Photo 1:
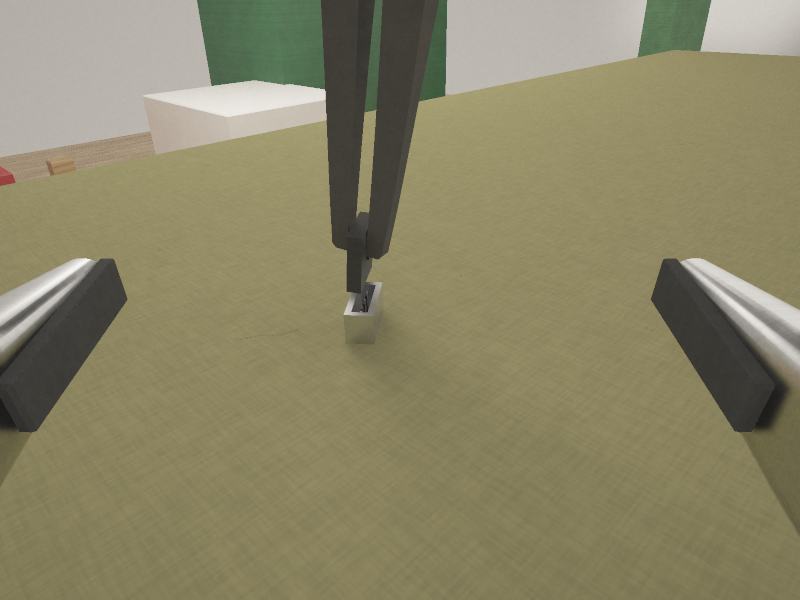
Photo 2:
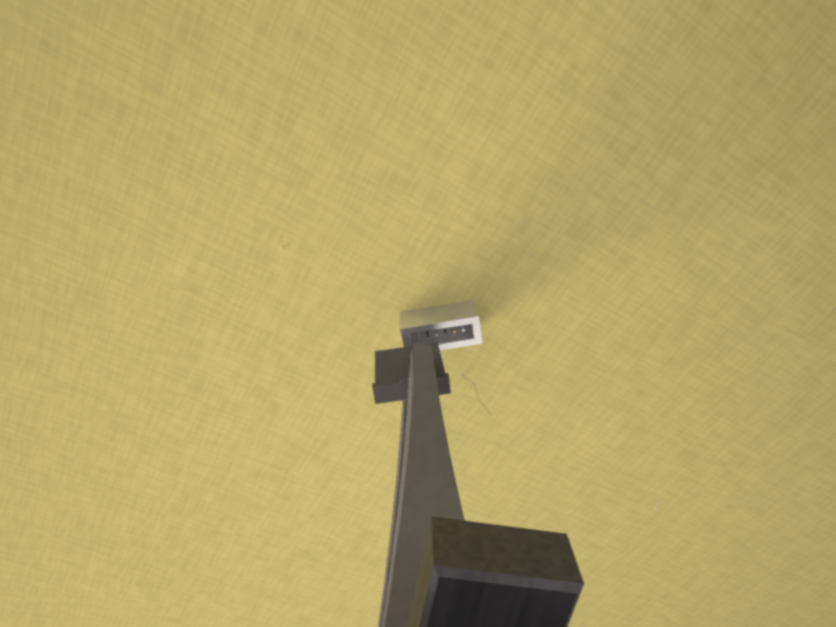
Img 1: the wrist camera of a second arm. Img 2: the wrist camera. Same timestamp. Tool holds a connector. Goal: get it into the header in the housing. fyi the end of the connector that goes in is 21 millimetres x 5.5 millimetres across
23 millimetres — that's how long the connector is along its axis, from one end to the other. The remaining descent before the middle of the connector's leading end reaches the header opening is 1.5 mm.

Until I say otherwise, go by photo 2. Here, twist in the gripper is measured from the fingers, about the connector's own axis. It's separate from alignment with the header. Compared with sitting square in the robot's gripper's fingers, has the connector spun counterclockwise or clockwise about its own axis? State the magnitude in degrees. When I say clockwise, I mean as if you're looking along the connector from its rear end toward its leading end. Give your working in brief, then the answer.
Across its leading end, its midline runs from (376, 357) to (438, 349)
Square in the fingers, that would run from (376, 350) to (438, 357)
So it's rolled about 16° counterclockwise
Answer: 16 degrees counterclockwise
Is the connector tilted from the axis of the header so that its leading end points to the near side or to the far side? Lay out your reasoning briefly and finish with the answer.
Leading end at (407, 353)
10 mm back along its center line: (409, 368)
If it were straight, that would be at (407, 370)
The difference has a component of 2.5 px to the near side
At about 2.63 px/mm, that's 2.5 / 2.63 = 1.0 mm
Its rear end leans asin(1.0 / 10) = 6° that way, so its leading end points to the far side
Answer: Far side
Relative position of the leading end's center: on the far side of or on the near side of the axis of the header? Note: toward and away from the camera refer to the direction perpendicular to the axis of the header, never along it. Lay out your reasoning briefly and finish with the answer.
Photo 2: leading end at (407, 353), header at (441, 336)
Photo 1: leading end at (359, 279), header at (364, 297)
Let g be the gap along the axis, d the offset away from photo 2's camera, and s the offset to the right in photo 2
s ≈ -11.7 mm
In photo 2 it looks 4.1 mm out along the axis: 0.52 g + 0.85 d + 0.06 s = 4.1
In photo 1 it looks 7.3 mm out along the axis: 0.88 g + 0.13 d - 0.46 s = 7.3
Solving: g = 1.5 mm, d = 4.7 mm
Answer: Far side
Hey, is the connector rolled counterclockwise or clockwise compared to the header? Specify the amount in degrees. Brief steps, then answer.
Across its leading end, its midline runs from (376, 357) to (438, 349)
Matched to the header, that would run from (376, 359) to (438, 347)
So it's rolled about 3° clockwise
Answer: 3 degrees clockwise
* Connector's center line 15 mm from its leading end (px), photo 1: (360, 244)
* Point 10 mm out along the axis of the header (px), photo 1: (362, 273)
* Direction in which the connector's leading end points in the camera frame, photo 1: [-0.06, 0.84, 0.54]
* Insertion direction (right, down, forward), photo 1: [0.02, 0.88, 0.48]
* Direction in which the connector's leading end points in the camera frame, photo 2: [-0.07, -0.40, 0.92]
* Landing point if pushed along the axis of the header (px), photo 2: (407, 351)
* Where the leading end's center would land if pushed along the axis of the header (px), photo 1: (359, 282)
